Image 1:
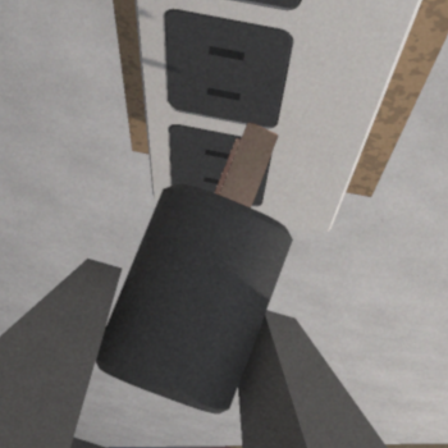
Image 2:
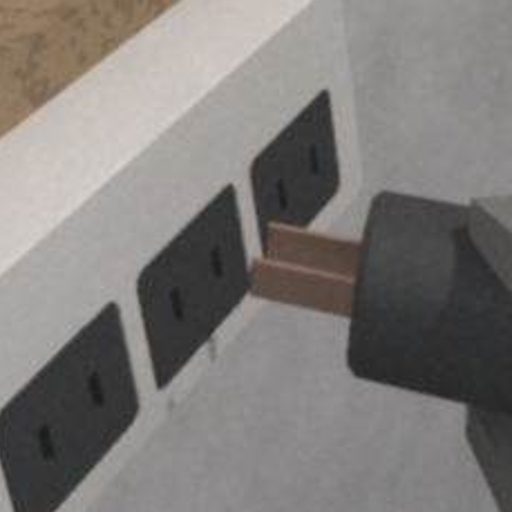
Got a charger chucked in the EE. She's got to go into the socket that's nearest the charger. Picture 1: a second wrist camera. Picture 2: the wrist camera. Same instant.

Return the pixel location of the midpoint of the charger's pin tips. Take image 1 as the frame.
[256, 136]
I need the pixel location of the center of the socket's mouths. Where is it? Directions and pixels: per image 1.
[224, 74]
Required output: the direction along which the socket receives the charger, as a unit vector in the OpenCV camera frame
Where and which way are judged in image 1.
[0.18, -0.86, 0.47]
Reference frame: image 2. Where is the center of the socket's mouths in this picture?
[197, 285]
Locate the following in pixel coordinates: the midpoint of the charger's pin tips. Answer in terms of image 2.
[258, 257]
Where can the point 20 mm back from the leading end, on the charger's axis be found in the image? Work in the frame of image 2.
[384, 284]
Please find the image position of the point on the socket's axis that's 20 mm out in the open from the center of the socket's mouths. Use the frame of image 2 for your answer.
[301, 319]
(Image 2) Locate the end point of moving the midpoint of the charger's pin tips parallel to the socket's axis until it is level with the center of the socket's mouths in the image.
[193, 238]
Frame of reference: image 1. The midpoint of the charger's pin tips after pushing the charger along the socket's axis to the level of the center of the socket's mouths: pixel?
[267, 86]
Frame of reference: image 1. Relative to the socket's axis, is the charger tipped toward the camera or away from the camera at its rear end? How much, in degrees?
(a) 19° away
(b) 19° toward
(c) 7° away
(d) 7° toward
a
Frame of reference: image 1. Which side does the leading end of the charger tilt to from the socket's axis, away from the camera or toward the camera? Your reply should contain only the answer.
toward
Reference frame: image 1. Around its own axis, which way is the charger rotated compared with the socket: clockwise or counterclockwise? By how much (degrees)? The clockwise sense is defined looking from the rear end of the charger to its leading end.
12° clockwise
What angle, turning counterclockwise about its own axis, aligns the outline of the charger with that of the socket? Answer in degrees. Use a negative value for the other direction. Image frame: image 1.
12
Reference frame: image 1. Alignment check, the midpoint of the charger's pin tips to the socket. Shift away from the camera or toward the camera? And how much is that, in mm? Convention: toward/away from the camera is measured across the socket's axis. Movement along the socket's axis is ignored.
1 mm toward
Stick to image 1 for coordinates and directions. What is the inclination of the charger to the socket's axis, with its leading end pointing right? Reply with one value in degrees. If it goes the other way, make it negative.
8
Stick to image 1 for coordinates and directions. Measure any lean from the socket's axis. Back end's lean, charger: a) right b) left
b
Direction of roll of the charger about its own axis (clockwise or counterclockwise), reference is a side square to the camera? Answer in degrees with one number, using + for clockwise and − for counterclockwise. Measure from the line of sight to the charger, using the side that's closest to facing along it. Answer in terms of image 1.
5
